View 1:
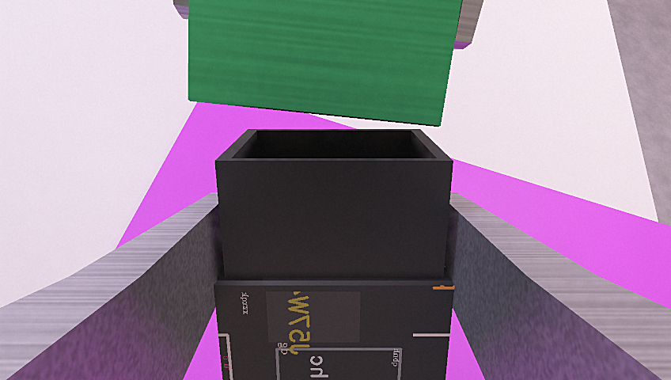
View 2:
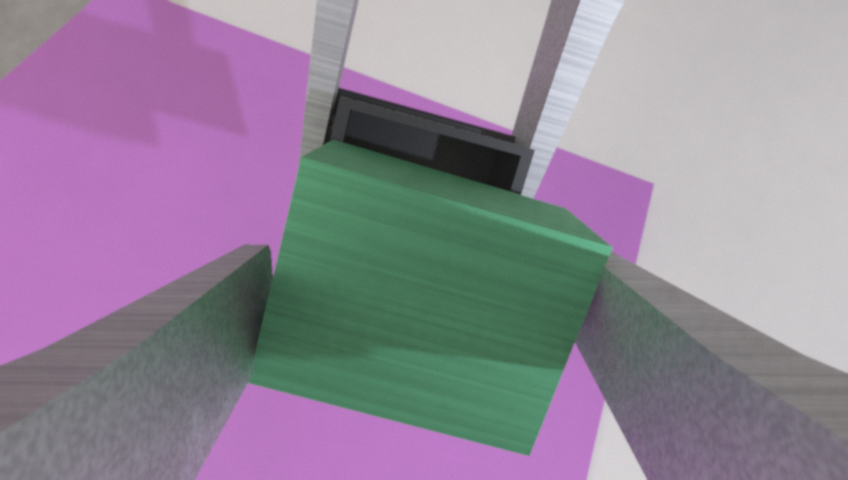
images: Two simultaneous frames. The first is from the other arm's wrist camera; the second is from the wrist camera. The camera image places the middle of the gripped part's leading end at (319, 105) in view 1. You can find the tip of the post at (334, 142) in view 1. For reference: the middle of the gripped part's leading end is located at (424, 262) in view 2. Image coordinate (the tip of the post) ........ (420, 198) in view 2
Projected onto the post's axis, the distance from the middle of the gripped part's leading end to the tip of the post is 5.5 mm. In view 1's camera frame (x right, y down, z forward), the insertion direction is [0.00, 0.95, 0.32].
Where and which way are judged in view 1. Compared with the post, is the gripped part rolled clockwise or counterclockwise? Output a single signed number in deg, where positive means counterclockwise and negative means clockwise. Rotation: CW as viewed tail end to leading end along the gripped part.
-1
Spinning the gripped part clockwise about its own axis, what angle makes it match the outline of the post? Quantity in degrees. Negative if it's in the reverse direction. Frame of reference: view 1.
-1
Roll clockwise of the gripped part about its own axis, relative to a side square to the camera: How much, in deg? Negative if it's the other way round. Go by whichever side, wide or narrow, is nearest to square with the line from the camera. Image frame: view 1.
+2
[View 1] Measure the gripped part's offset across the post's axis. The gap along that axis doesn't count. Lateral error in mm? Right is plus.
-2.9 mm
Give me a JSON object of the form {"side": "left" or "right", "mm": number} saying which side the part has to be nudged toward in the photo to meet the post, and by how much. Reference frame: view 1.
{"side": "right", "mm": 2.9}
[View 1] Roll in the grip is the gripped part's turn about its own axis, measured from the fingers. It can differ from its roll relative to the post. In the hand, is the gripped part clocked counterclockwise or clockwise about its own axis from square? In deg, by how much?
Clockwise, 16°
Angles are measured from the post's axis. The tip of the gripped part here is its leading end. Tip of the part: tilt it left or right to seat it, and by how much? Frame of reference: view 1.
Right by 6°
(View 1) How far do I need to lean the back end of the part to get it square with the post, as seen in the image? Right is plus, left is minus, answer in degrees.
-6°
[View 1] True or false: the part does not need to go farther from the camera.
True
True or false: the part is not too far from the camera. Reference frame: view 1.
False
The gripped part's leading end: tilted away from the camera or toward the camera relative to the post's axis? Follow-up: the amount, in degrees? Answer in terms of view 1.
Toward, 2°
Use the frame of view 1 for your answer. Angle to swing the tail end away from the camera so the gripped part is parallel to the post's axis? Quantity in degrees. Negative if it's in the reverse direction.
-2
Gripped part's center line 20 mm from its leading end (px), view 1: (328, 3)
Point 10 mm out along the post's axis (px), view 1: (334, 88)
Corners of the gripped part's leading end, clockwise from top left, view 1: (187, 101), (234, 90), (411, 108), (440, 127)
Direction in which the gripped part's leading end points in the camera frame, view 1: [-0.10, 0.96, 0.28]
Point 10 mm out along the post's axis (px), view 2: (426, 207)
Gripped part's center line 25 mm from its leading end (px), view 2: (423, 312)
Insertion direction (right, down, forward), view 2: [-0.10, -0.25, 0.96]
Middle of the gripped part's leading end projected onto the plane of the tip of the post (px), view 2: (421, 254)
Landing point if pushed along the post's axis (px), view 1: (319, 132)
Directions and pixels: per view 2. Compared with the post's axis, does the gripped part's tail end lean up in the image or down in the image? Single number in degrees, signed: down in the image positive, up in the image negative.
+1
